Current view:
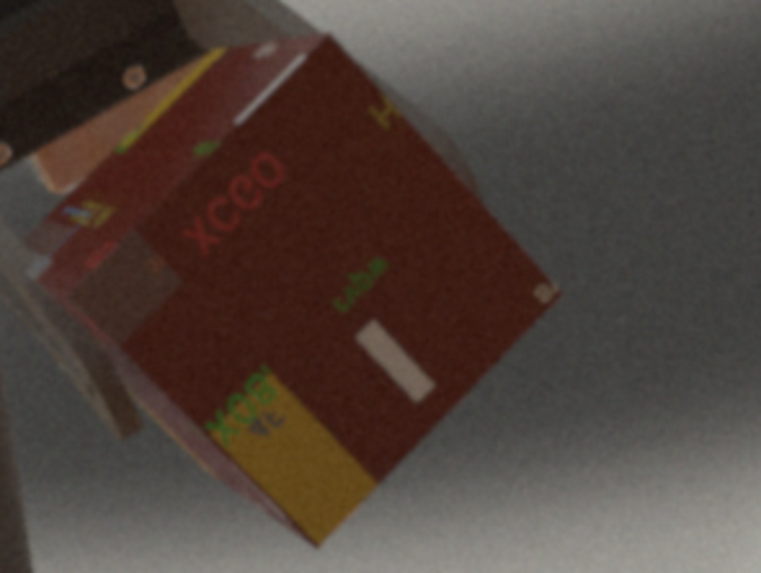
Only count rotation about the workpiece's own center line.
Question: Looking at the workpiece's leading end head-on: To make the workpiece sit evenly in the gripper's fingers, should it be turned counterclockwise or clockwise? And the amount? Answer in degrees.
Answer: clockwise, 15°
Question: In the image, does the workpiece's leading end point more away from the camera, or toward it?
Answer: toward
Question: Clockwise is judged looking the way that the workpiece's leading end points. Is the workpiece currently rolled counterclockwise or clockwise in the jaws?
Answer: clockwise
